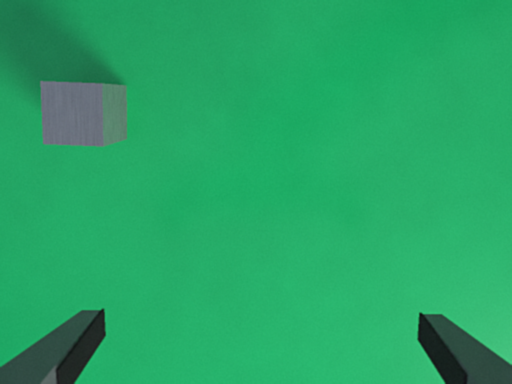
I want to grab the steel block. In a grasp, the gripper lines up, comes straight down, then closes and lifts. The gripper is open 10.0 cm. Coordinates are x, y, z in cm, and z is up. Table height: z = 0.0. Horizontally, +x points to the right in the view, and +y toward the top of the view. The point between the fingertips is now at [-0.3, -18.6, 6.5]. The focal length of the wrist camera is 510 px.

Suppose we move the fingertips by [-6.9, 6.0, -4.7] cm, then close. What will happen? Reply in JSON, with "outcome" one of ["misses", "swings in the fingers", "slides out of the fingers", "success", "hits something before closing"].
{"outcome": "success"}

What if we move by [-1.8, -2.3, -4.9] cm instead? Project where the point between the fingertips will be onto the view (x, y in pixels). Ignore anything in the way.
[219, 323]

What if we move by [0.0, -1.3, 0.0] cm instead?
[261, 360]
